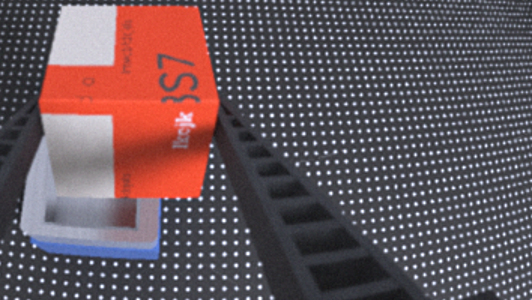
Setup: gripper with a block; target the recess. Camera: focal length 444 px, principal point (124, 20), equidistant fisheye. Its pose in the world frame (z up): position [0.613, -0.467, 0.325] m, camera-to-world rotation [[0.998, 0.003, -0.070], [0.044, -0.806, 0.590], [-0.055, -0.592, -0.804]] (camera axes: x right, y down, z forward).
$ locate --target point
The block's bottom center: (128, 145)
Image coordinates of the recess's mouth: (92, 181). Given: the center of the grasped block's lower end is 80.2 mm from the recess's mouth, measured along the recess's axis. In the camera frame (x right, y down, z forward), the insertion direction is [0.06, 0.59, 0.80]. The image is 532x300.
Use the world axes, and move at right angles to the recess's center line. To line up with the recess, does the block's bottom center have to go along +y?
yes
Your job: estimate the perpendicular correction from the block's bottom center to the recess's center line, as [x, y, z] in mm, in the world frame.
[-24.4, 7.1, 0.0]
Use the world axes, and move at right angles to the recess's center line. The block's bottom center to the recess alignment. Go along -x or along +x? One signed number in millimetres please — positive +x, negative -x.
-24.4
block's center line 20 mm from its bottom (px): (128, 110)
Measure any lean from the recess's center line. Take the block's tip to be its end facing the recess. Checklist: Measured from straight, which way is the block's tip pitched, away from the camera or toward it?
The tip is pitched 18.2° toward the camera.
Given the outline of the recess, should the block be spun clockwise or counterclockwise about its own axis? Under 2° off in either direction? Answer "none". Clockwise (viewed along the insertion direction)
clockwise
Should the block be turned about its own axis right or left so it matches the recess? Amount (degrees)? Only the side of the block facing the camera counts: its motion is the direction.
3.1° left
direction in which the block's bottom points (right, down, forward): [0.00, 0.83, 0.56]
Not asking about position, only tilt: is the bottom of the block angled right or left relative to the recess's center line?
left
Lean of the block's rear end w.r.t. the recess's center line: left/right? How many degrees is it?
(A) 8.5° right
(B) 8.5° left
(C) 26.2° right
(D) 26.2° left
A
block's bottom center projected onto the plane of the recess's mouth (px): (135, 194)
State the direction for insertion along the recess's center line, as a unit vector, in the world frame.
[0.00, 0.00, -1.00]
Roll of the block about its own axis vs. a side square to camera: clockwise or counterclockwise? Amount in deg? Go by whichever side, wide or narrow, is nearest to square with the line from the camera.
0.0°
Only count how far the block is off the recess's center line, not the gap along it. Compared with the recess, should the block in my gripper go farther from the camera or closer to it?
It should go farther from the camera.
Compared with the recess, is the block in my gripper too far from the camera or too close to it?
It's too close to the camera.
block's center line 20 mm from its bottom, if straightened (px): (125, 126)
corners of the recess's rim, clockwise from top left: (53, 137), (139, 141), (135, 227), (43, 220)
